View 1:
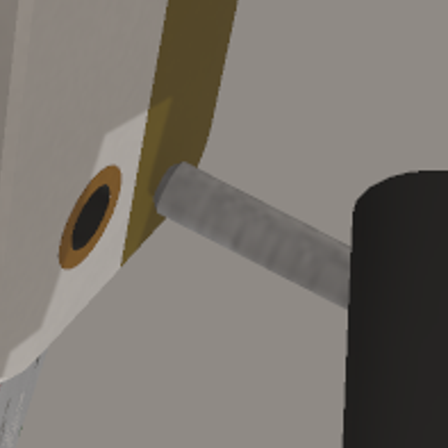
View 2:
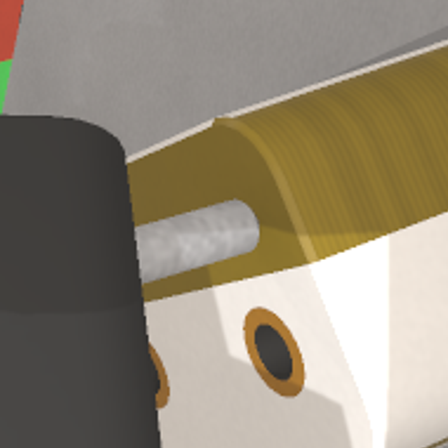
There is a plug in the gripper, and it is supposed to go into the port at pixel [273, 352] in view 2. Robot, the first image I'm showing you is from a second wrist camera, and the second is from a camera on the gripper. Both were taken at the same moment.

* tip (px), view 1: [163, 183]
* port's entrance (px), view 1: [90, 217]
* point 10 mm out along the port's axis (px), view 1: [232, 283]
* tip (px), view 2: [246, 224]
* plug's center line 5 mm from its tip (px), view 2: [193, 239]
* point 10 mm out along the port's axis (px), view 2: [163, 396]
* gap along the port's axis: 0 mm
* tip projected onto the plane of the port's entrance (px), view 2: [250, 222]
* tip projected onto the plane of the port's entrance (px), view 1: [159, 181]
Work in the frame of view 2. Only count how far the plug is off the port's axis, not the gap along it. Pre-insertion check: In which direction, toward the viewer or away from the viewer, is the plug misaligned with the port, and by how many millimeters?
Toward the viewer, 4 mm
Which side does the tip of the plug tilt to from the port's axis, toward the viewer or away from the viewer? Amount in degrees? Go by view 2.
away, 6 deg
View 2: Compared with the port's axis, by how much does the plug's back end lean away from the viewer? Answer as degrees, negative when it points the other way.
-6
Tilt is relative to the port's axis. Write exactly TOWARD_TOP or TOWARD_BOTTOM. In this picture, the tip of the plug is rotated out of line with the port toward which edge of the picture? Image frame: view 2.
TOWARD_BOTTOM
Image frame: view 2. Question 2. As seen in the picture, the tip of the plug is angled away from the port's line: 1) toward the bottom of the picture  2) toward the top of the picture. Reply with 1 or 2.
1
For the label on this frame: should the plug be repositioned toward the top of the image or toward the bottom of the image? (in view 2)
Bottom
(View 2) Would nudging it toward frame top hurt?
Yes
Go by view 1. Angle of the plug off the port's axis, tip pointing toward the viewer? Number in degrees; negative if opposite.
7
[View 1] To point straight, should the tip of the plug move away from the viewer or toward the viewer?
away
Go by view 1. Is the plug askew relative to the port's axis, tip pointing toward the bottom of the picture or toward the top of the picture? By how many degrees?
up, 2 deg
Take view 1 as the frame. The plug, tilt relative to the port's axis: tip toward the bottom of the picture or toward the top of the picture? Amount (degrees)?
up, 2 deg
